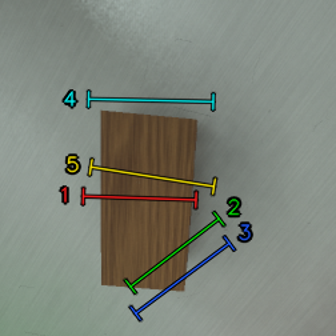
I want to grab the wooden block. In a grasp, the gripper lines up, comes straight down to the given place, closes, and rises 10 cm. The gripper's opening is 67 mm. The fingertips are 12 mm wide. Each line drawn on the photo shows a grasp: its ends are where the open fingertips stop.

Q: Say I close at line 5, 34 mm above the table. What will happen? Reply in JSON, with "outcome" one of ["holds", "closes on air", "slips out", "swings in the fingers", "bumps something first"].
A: {"outcome": "holds"}
